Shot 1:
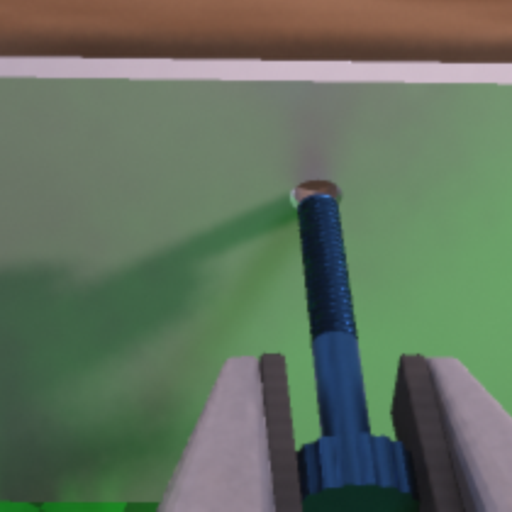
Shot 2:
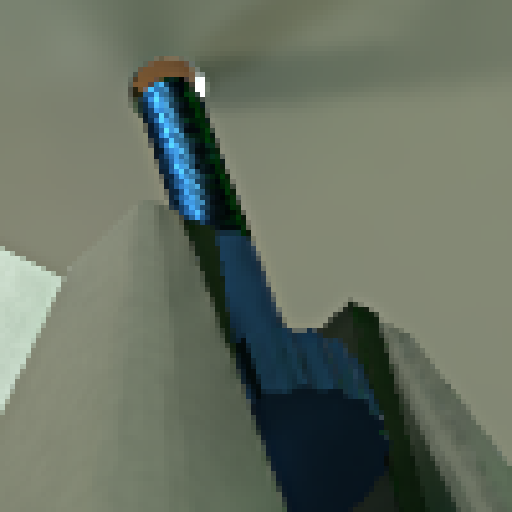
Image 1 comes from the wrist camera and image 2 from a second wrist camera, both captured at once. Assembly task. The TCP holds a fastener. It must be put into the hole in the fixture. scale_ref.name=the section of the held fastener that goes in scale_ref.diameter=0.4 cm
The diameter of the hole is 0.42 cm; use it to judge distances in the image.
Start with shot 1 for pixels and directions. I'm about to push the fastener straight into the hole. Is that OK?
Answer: Yes. It's lined up and straight, so guide it straight in.
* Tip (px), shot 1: (317, 205)
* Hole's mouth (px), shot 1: (316, 196)
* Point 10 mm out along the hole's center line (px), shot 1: (327, 289)
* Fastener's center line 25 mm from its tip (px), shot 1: (351, 478)
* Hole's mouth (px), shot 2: (166, 89)
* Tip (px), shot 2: (169, 100)
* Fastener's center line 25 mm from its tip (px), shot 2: (277, 421)
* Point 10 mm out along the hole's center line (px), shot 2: (202, 195)
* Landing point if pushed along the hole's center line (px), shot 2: (166, 90)
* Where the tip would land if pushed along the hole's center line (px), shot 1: (316, 196)
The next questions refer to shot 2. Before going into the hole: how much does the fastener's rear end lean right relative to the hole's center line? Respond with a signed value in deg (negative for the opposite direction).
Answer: -0.1
